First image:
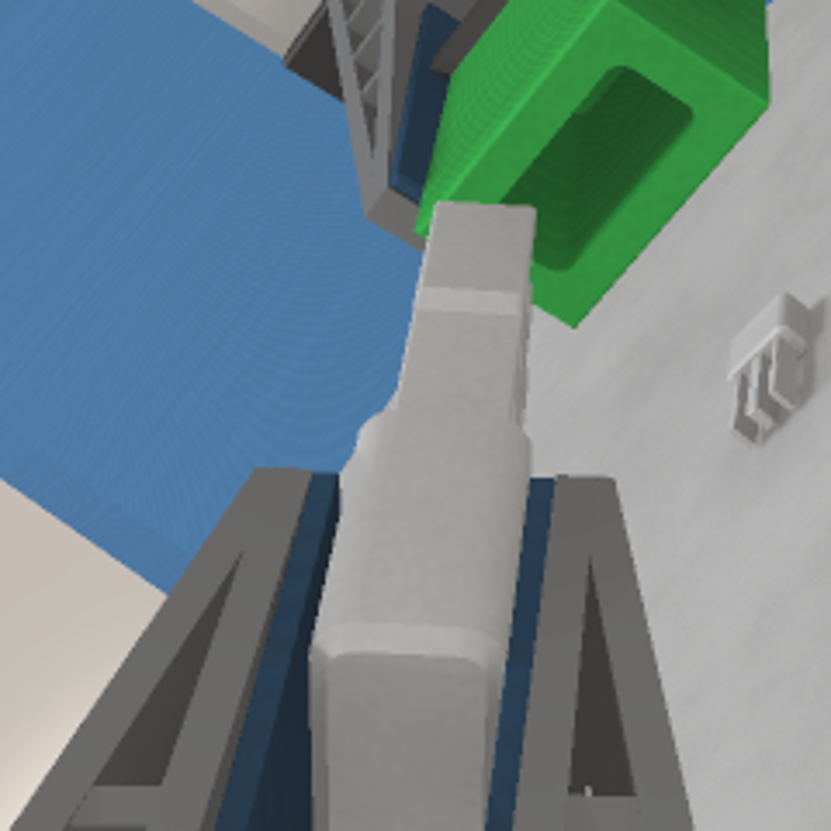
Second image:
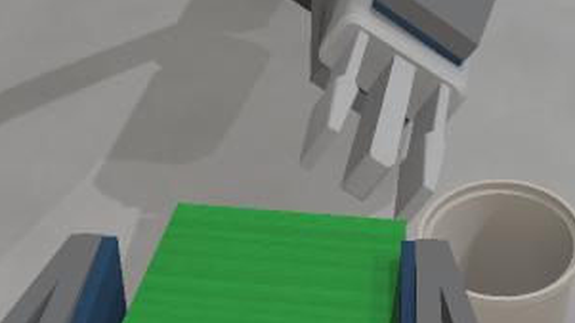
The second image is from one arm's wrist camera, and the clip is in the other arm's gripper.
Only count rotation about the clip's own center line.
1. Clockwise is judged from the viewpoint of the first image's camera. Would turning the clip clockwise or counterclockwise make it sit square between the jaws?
counterclockwise
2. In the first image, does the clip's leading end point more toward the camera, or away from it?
away
